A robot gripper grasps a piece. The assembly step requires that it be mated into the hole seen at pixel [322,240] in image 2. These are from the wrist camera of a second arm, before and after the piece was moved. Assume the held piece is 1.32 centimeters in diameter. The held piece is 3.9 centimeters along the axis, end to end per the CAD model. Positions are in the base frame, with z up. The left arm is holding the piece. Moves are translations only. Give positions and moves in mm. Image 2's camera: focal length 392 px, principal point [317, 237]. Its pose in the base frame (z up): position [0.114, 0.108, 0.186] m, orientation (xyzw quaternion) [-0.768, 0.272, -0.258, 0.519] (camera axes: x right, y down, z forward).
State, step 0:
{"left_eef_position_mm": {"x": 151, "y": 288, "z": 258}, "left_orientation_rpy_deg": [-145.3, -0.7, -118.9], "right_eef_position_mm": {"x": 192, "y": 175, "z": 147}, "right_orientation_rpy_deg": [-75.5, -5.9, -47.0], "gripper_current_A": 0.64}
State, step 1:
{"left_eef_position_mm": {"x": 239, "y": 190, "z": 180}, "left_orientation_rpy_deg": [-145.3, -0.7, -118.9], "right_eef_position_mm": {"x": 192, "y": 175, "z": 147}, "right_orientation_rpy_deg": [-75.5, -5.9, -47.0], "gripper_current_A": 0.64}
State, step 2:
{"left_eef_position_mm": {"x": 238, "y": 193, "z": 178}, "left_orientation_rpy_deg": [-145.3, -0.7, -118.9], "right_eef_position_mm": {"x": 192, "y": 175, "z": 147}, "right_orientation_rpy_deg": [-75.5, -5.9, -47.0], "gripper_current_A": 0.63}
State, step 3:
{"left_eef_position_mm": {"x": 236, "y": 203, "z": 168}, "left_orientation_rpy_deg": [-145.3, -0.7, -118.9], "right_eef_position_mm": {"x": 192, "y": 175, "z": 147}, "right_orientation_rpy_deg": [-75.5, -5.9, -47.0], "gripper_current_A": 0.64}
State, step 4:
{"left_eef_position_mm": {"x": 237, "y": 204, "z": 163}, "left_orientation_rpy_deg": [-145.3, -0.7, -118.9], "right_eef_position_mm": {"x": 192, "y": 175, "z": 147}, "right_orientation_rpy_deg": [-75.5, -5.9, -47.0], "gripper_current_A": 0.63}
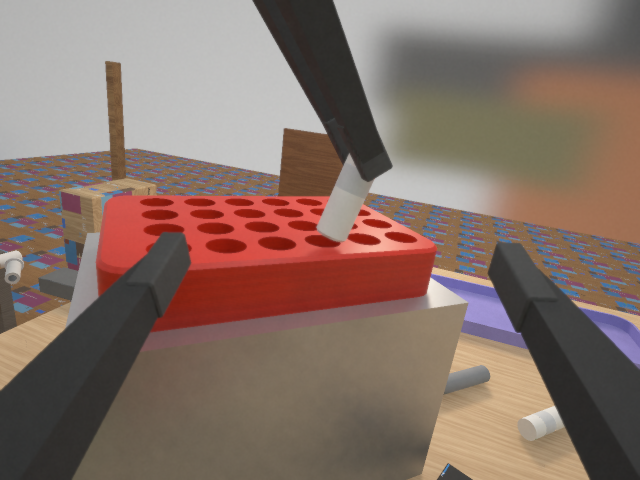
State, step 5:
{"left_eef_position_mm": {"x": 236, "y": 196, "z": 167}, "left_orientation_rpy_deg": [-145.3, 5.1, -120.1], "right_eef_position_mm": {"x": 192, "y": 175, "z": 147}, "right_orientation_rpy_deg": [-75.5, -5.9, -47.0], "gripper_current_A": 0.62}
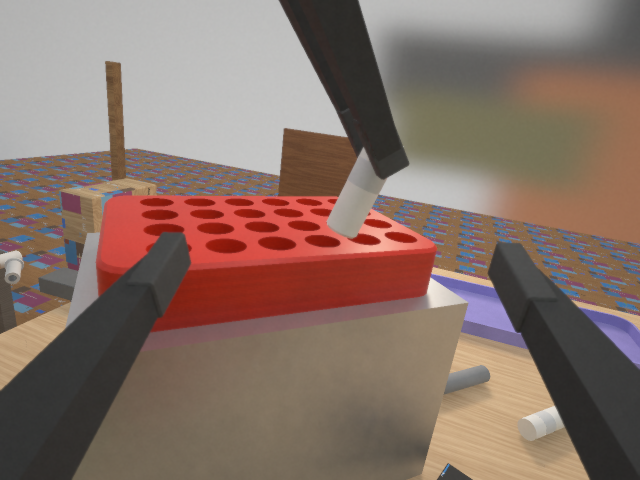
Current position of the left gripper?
{"x": 236, "y": 196, "z": 167}
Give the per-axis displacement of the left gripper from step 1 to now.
{"x": -3, "y": 6, "z": -13}
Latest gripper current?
0.62 A
